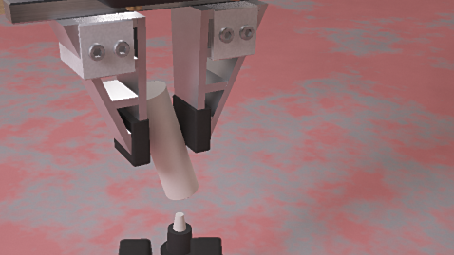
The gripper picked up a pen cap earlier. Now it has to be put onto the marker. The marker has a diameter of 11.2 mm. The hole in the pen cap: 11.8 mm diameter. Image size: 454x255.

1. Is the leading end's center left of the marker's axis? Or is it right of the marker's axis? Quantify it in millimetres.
1 mm right

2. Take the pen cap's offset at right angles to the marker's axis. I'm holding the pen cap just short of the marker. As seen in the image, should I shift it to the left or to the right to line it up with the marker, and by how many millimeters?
To the left, 1 mm

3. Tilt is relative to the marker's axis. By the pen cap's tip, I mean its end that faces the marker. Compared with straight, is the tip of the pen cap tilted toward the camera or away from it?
The tip is tilted 7.2° away from the camera.

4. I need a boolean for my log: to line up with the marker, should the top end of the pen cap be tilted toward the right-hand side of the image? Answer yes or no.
yes

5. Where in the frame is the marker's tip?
[179, 214]

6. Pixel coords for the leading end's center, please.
[182, 189]

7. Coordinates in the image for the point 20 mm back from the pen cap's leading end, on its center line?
[167, 149]

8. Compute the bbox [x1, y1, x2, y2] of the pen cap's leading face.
[165, 178, 198, 200]

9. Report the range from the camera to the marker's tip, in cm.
23.8 cm

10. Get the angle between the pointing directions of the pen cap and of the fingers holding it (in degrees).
17.1

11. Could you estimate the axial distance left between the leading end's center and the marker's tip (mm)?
11

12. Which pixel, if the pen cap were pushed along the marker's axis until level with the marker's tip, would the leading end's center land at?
[182, 213]

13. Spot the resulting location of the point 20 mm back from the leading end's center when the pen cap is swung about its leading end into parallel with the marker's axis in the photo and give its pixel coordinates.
[182, 144]
